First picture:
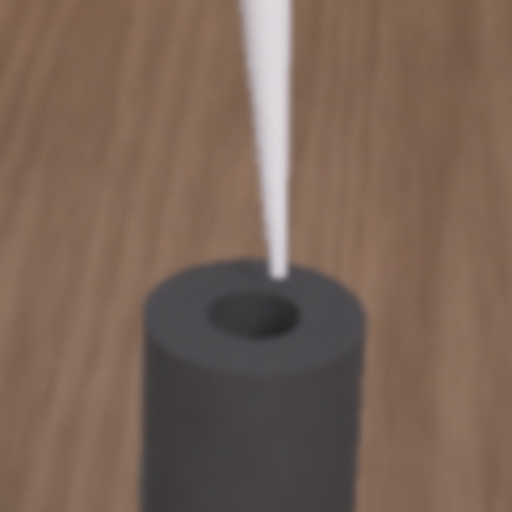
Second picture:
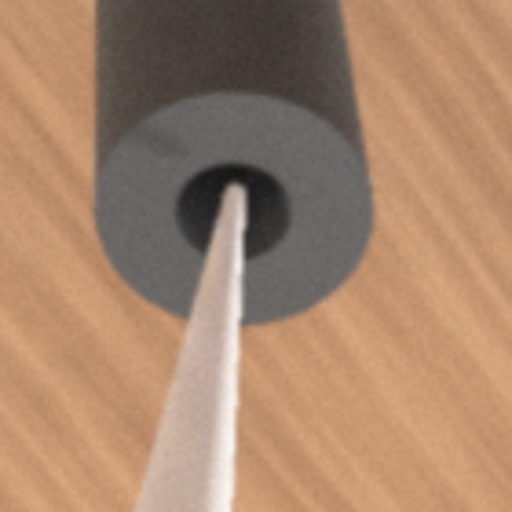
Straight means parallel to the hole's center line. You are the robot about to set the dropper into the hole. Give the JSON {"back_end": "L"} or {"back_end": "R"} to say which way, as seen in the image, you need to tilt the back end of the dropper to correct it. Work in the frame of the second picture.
{"back_end": "R"}
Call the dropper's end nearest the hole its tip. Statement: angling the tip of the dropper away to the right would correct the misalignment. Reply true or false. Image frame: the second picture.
false
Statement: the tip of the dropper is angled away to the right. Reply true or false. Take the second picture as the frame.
true
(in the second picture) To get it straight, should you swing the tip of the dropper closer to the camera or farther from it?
closer
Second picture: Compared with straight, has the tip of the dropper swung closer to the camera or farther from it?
farther
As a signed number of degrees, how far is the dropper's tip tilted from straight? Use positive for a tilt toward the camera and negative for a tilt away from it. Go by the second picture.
-3°
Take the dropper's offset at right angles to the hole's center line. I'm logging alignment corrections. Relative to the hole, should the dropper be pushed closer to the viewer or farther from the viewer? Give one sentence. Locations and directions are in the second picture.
It should be pushed farther from the viewer.
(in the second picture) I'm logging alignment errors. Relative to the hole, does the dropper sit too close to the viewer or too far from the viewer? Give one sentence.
It sits too close to the viewer.
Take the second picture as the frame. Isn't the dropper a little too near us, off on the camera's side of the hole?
Yes
